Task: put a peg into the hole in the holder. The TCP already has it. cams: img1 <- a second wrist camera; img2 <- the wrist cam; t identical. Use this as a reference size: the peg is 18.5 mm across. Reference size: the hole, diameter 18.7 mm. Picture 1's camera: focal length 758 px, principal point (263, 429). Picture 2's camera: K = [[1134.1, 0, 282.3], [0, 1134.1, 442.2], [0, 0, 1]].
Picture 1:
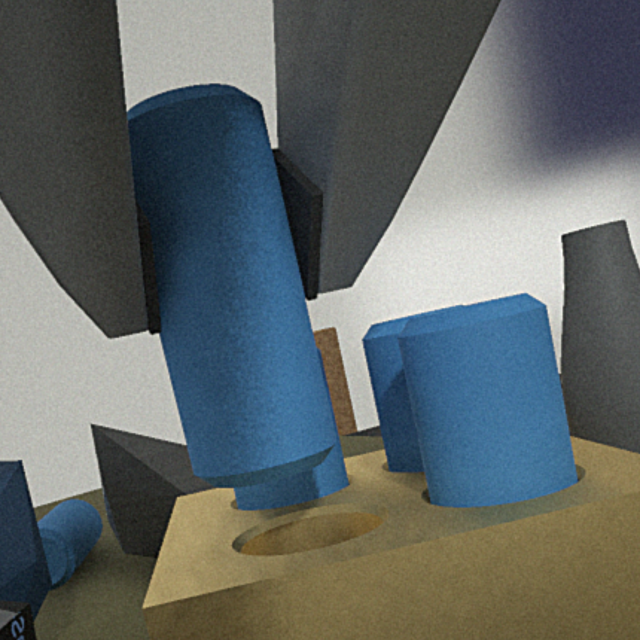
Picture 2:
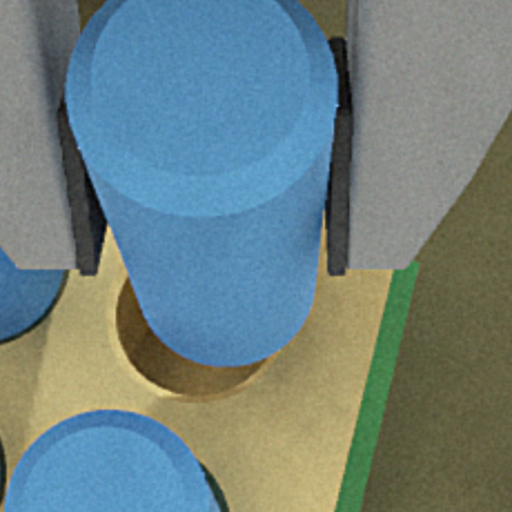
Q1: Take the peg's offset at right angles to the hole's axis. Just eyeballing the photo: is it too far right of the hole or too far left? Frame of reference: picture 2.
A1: It's too far right.
